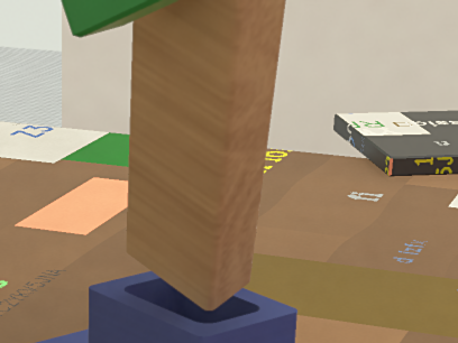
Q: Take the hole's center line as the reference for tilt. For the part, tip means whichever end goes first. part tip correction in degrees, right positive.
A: 1.6
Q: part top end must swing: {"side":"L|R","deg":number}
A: {"side":"L","deg":1.6}
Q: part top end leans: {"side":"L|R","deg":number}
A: {"side":"R","deg":1.6}
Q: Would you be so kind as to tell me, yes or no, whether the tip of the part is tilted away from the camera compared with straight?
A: Yes
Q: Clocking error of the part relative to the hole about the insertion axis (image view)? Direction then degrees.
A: CCW 7.4 deg
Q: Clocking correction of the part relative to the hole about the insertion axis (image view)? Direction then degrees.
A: CW 7.4 deg
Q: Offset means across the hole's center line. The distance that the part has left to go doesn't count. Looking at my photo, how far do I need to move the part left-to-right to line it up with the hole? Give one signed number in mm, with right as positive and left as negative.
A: +0.9 mm
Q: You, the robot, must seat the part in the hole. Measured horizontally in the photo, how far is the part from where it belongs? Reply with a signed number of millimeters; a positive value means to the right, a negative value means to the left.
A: -0.9 mm
